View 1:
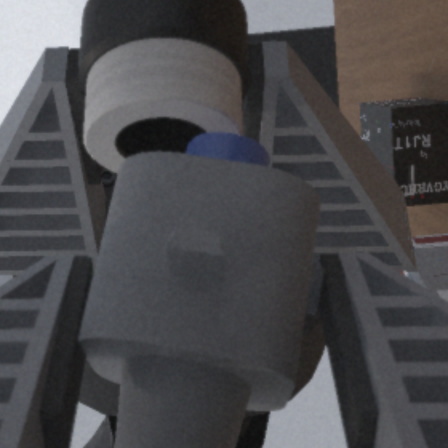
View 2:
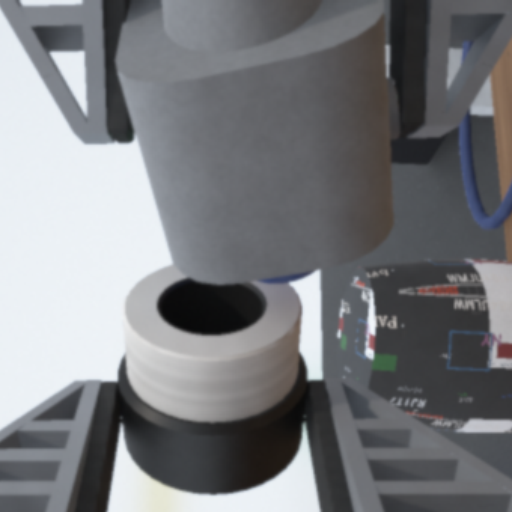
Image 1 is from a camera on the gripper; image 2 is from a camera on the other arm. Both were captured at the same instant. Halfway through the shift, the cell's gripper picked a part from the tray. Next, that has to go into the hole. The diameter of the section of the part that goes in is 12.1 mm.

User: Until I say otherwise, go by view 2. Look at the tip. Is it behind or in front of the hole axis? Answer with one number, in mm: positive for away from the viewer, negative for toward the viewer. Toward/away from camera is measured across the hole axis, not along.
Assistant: 5.1

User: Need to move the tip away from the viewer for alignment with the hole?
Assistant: no

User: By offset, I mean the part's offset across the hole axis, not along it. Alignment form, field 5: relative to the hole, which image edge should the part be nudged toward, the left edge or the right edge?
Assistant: Left edge

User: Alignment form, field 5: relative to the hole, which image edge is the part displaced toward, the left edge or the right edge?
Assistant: Right edge

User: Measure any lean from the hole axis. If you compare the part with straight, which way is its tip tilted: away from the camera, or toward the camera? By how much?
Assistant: Away from the camera, 5 degrees

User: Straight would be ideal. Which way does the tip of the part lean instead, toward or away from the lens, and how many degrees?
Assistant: Away from the lens, 5°

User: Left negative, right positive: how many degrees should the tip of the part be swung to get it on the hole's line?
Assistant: -11°

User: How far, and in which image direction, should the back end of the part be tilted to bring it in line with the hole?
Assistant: 11° to the right
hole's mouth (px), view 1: [163, 144]
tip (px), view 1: [229, 151]
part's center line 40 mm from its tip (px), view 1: [177, 428]
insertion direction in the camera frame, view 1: [0.01, -0.90, 0.44]
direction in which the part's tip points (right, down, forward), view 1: [0.20, -0.92, 0.35]
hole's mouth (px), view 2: [211, 303]
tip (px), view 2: [284, 257]
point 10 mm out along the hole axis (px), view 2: [211, 237]
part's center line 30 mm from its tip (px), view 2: [247, 37]
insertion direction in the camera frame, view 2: [0.03, 0.79, 0.62]
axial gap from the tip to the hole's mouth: 4.3 mm
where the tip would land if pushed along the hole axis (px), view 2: [282, 284]
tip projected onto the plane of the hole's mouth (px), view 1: [228, 126]

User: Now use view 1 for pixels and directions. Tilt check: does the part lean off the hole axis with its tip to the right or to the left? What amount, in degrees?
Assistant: right, 11°

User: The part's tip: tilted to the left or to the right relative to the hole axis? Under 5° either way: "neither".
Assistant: right
